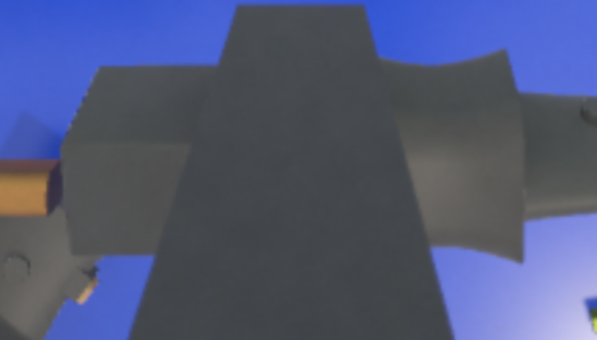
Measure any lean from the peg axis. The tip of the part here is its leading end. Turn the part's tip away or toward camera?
toward
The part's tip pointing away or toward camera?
away
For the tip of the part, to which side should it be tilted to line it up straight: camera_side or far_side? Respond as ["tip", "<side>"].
["tip", "camera_side"]
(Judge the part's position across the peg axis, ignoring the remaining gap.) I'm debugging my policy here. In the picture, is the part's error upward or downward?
Upward
